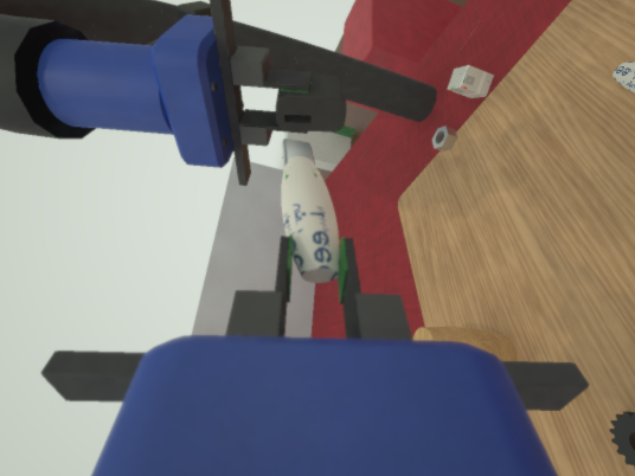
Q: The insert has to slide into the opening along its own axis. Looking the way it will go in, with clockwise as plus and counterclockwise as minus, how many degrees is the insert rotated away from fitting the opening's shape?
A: +16°

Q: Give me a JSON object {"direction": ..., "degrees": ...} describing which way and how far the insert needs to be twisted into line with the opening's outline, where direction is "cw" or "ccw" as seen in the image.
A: {"direction": "ccw", "degrees": 16}

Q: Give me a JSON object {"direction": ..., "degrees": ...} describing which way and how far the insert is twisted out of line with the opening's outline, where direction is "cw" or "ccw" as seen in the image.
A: {"direction": "cw", "degrees": 16}

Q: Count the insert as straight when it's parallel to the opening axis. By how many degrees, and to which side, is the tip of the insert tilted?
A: 8° to the left

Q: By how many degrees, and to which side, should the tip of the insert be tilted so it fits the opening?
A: 8° to the right

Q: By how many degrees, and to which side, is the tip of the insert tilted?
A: 8° to the left

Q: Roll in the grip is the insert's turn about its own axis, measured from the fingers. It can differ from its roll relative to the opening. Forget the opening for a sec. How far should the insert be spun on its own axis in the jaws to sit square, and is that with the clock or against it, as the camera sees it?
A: 16 degrees against the clock
